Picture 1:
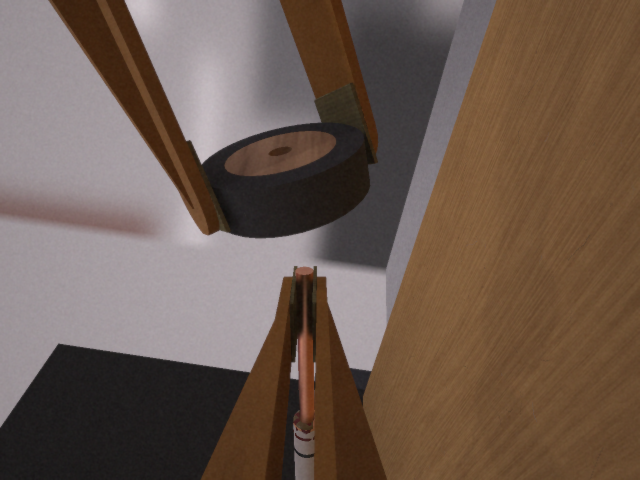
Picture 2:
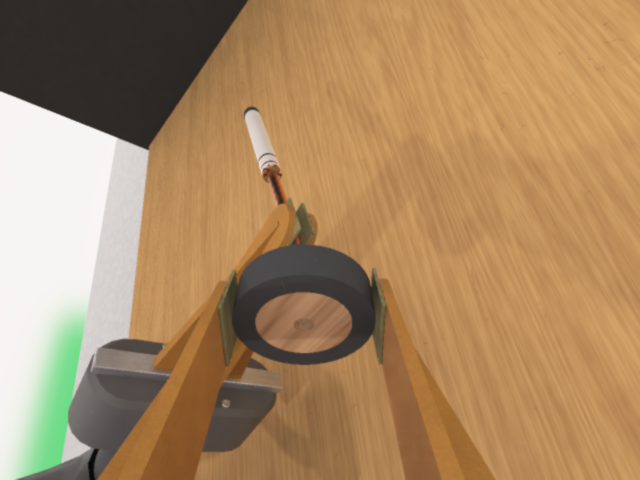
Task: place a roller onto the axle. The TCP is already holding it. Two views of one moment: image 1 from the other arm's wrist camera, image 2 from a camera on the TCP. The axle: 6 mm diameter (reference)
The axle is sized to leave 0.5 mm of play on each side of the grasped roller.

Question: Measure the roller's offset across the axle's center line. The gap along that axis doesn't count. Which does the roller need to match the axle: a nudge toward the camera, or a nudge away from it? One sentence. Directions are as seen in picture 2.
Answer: It needs a nudge away from the camera.

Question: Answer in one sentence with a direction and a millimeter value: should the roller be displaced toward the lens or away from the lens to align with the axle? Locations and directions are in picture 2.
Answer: It should be displaced 2.4 mm away from the lens.

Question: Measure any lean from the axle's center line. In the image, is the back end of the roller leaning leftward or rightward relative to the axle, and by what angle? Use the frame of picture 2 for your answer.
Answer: Leftward, 14°

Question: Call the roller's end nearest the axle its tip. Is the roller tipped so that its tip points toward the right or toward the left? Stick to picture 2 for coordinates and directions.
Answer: Its tip points toward the right.

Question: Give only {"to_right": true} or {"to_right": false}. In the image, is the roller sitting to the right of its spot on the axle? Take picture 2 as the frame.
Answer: {"to_right": false}

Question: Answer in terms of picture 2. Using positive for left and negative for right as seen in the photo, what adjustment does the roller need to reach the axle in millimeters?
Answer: -2.7 mm
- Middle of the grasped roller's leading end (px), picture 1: (291, 196)
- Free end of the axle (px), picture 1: (304, 270)
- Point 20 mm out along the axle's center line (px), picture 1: (303, 214)
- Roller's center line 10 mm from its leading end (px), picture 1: (284, 166)
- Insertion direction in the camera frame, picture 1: [0.00, 0.92, 0.39]
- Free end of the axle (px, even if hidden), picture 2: (298, 251)
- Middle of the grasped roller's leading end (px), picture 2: (304, 292)
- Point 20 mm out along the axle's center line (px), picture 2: (309, 283)
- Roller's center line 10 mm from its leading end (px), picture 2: (304, 314)
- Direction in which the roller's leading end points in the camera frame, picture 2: [-0.01, -0.65, 0.76]
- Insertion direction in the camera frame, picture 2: [-0.25, -0.61, 0.75]
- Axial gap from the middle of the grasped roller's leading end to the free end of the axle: 25.9 mm
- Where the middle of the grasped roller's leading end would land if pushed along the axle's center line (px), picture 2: (290, 249)
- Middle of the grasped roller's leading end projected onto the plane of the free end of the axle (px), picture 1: (293, 270)

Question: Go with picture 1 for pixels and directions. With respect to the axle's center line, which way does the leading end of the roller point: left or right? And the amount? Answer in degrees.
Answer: Right, 11 degrees

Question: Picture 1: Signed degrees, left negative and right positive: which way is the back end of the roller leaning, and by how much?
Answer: -11°

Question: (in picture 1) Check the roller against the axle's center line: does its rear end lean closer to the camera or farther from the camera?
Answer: Closer

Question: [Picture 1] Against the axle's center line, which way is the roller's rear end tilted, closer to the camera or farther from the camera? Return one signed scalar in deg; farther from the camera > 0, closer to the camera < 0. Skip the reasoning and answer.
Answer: -8
